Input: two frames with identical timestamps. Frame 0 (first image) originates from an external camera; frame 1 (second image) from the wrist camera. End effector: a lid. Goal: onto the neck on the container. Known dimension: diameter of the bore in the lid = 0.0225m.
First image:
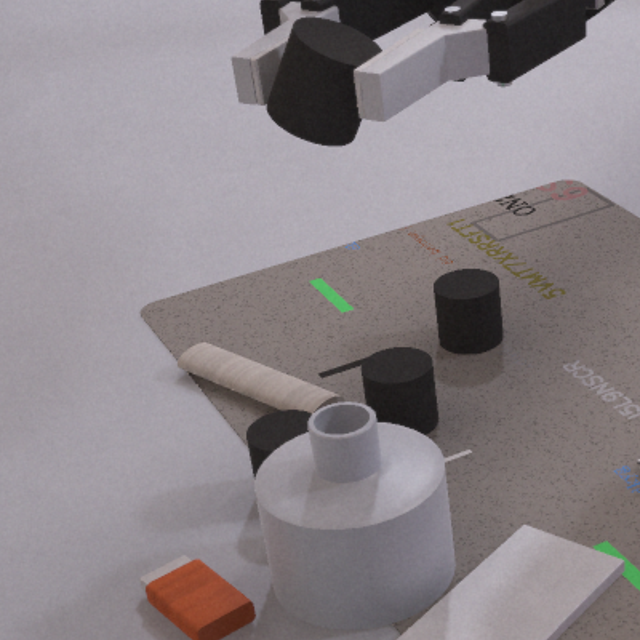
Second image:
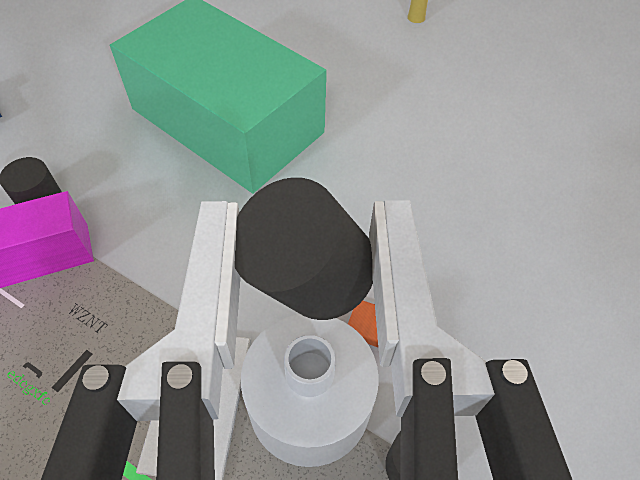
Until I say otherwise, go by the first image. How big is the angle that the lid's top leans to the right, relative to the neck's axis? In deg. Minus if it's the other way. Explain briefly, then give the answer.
Leading end at (310, 121)
20 mm back along its center line: (333, 58)
If it were straight, that would be at (301, 52)
The difference has a component of 30.9 px to the right
At about 3.65 px/mm, that's 30.9 / 3.65 = 8.5 mm
Its top leans asin(8.5 / 20) = 25° that way, so its leading end points to the left
Answer: 25
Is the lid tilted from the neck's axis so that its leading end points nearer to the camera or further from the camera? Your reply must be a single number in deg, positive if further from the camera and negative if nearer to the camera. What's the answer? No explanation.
7
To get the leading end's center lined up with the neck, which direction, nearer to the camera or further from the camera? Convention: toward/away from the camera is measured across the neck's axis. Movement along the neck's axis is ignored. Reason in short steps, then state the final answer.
The first image: leading end at (310, 121), neck at (341, 419)
The second image: leading end at (327, 269), neck at (309, 358)
Let g be the gap along the axis, d the offset away from the first image's camera, and s the offset to the right in the first image
s ≈ 3.8 mm
In the first image it looks 84.3 mm out along the axis: 0.85 g + 0.52 d = 84.3
In the second image it looks 22.1 mm out along the axis: 0.36 g - 0.74 d - 0.57 s = 22.1
Solving: g = 91.9 mm, d = 11.9 mm
Answer: Nearer
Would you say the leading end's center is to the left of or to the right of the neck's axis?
Right
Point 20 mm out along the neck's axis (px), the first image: (333, 363)
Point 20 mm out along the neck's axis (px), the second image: (309, 338)
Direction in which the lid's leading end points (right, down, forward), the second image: [0.39, 0.36, 0.85]
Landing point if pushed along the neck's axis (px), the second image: (320, 387)
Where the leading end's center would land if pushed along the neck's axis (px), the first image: (350, 397)
